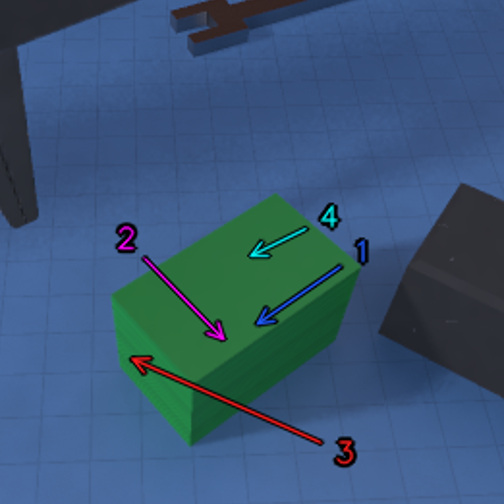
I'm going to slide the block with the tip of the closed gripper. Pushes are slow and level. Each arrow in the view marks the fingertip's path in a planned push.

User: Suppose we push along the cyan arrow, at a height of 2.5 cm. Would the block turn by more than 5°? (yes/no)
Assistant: yes

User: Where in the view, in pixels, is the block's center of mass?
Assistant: (233, 319)

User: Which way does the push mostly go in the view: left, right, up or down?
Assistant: left

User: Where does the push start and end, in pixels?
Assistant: From (305, 228) to (251, 255)
